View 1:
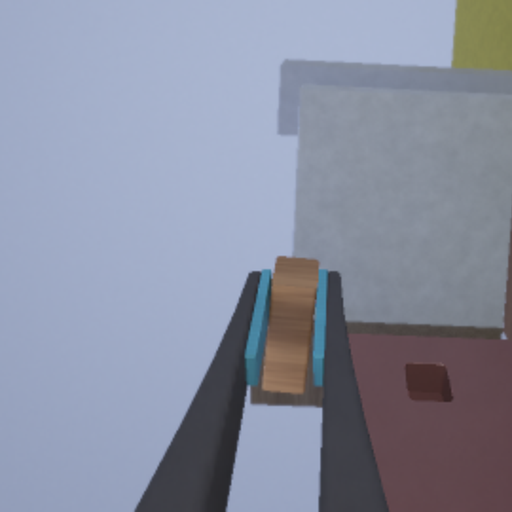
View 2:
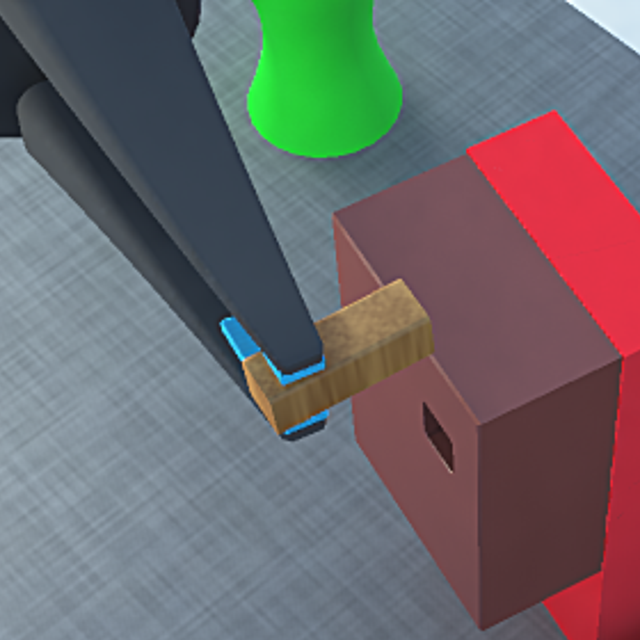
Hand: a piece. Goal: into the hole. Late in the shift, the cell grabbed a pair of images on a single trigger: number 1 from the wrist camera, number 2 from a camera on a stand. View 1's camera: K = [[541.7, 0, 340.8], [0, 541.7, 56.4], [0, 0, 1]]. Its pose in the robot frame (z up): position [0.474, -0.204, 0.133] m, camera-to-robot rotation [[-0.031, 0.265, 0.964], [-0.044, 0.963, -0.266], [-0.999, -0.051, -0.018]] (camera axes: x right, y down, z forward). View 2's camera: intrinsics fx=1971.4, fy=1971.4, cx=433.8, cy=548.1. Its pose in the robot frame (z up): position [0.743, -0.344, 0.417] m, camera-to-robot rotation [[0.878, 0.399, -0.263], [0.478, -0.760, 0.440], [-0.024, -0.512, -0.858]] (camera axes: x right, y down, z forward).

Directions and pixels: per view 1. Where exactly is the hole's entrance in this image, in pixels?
(428, 381)
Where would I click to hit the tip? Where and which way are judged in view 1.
(285, 374)
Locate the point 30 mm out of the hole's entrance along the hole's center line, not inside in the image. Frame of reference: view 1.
(440, 287)
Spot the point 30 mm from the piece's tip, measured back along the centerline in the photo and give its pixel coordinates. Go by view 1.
(295, 277)
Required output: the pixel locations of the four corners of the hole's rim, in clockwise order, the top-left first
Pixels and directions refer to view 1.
(404, 362), (445, 364), (454, 401), (409, 399)
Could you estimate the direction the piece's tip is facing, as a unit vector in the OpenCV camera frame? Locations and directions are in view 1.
[-0.11, 0.96, 0.27]
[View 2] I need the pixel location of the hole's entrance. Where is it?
(438, 438)
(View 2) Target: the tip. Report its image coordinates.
(417, 315)
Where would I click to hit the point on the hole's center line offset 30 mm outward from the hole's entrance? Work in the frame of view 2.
(299, 504)
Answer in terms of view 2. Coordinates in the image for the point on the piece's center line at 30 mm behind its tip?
(268, 393)
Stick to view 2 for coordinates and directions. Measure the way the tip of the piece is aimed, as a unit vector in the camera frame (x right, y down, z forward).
[0.86, -0.47, 0.19]
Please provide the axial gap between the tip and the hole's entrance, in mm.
2.3 mm
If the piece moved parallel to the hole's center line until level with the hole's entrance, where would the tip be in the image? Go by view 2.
(428, 310)
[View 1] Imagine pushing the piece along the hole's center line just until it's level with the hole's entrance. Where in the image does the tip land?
(285, 380)
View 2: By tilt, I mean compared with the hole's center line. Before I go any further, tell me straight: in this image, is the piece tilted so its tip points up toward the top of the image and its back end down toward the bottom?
Yes
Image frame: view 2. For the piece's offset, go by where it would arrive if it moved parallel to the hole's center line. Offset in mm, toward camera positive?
31.1 mm
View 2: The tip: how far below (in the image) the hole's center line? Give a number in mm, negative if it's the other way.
-21.9
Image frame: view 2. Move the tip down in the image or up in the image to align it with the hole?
Down
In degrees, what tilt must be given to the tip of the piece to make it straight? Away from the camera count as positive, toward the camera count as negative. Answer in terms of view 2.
+2°
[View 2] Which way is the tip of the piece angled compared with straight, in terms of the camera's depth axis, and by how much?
Toward the camera, 2°
